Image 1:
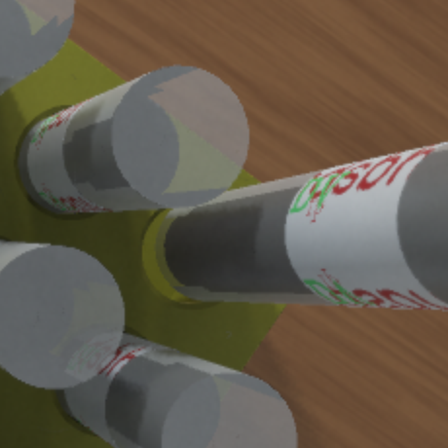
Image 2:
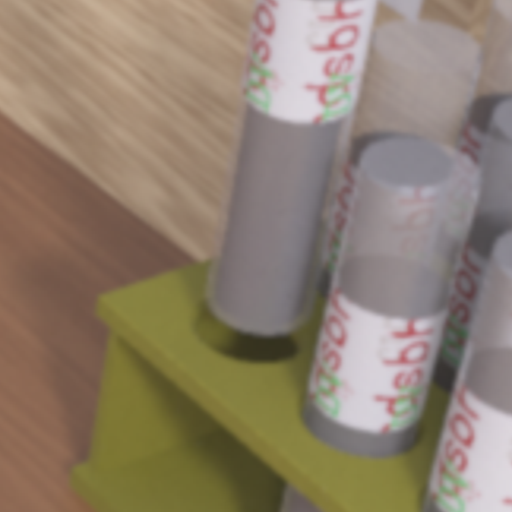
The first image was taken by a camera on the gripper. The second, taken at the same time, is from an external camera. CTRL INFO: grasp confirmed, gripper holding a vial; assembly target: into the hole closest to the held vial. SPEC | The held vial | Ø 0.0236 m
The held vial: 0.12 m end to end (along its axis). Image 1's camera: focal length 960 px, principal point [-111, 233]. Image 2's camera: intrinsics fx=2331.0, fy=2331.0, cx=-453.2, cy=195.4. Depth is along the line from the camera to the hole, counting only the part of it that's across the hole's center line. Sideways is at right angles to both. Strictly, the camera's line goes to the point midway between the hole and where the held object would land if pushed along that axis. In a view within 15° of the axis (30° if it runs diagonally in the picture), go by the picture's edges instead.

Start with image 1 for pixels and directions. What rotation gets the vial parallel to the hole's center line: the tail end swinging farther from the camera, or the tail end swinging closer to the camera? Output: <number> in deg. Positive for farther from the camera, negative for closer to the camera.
0.0
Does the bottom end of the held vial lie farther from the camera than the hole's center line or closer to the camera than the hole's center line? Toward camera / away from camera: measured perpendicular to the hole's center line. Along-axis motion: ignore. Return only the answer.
Closer
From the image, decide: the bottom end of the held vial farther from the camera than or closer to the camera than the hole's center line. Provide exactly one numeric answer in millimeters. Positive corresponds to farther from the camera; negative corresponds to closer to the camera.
-1.1
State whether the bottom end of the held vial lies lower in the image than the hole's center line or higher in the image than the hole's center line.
Higher
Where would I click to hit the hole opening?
[193, 253]
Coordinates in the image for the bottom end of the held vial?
[203, 249]
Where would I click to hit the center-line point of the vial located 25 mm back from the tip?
[254, 244]
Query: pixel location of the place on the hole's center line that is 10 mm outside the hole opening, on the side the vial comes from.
[211, 254]
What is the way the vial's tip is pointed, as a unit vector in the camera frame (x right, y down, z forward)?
[-0.09, 0.05, 0.99]
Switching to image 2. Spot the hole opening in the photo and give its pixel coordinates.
[249, 327]
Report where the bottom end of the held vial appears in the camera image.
[258, 304]
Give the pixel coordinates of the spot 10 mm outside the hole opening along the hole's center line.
[256, 293]
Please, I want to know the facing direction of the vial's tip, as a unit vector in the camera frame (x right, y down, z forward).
[0.04, 0.79, 0.61]
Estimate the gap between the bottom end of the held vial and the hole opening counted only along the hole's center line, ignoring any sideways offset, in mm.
7.9
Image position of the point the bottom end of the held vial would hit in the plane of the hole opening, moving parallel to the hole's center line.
[252, 331]
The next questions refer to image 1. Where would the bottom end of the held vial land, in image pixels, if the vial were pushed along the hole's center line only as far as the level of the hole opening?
[189, 248]
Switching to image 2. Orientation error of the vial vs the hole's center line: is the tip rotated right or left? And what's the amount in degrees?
0.7° right
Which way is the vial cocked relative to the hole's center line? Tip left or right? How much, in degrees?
0.7° right
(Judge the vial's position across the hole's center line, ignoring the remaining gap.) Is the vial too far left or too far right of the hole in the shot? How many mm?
Right, 0.8 mm
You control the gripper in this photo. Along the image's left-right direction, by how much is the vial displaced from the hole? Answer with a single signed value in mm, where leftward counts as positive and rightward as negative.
-0.8 mm
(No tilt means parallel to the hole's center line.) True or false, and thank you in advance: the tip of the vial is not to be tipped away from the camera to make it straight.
True
